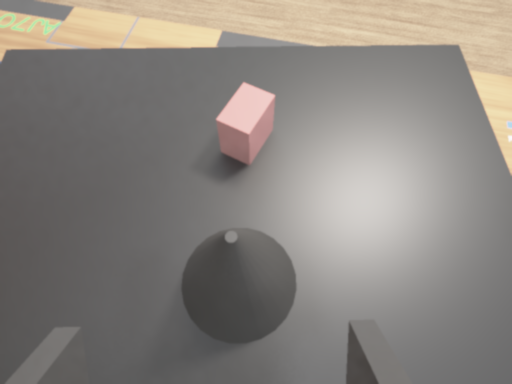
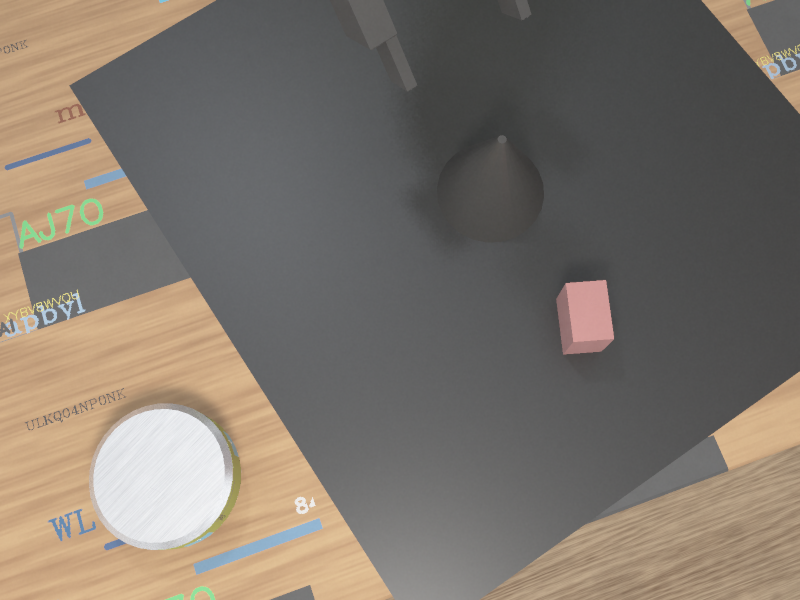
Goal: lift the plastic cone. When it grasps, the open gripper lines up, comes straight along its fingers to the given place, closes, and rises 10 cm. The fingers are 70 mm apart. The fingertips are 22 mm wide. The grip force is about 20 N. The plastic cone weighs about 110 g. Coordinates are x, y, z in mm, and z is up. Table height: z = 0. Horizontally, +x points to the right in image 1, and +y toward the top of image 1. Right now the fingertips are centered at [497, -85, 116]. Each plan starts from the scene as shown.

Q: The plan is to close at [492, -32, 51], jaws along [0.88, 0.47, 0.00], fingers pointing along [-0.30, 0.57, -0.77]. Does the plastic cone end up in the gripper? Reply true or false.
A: true

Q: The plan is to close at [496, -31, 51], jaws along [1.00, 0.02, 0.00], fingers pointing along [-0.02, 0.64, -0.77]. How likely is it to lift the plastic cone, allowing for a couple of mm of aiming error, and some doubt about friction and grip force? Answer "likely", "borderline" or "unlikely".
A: likely

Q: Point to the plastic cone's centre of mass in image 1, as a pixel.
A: [237, 272]
